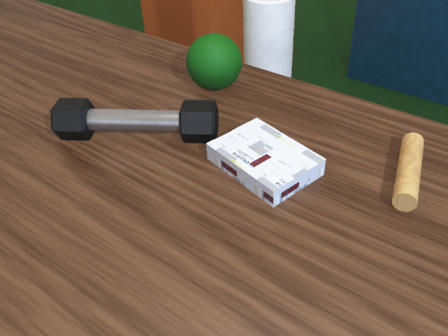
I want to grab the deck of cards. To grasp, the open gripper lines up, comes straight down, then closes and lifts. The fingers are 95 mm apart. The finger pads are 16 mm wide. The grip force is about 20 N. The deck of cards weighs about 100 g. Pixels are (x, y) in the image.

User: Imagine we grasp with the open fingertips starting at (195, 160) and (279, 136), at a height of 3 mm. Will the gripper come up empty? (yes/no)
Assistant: no
